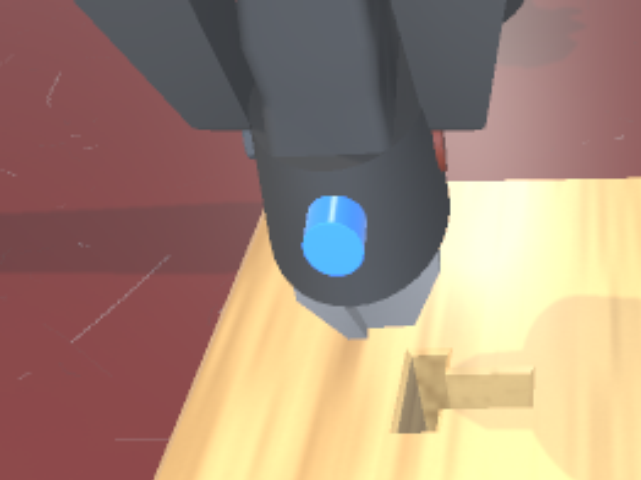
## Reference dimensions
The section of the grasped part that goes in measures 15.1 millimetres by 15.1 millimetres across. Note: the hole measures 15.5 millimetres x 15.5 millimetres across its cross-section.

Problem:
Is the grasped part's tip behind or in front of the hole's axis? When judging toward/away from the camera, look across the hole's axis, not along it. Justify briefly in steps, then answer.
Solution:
Tip at (383, 319), hole at (466, 387)
Gap along the axis ≈ 9.6 mm
Pushed straight in, it lands at (397, 385)
Its miss has a component of 12.5 px away from the viewer
Scale that way ≈ 4.95 px/mm
Offset = 12.5 / 4.95 = 2.5 mm
=> Behind
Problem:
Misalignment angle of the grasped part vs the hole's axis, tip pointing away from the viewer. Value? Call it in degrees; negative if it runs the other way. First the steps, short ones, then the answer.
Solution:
If it were straight, the grasped part would be seen about 57° from end-on
It's seen about 58° from end-on
Its top leans 58 - 57 = 1° away from the viewer, so its tip points toward the viewer
=> -1
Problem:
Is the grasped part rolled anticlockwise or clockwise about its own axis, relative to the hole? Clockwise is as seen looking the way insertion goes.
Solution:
Anticlockwise
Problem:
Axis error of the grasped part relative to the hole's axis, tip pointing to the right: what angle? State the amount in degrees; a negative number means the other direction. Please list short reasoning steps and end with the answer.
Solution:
Tip at (383, 319)
30 mm back along its center line: (331, 50)
If it were straight, that would be at (323, 54)
The difference has a component of 8.8 px to the right
At about 10.64 px/mm, that's 8.8 / 10.64 = 0.8 mm
Its top leans asin(0.8 / 30) = 2° that way, so its tip points to the left
=> -2
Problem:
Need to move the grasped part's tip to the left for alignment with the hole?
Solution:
No
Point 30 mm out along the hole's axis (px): (427, 153)
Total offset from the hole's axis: 8.6 mm
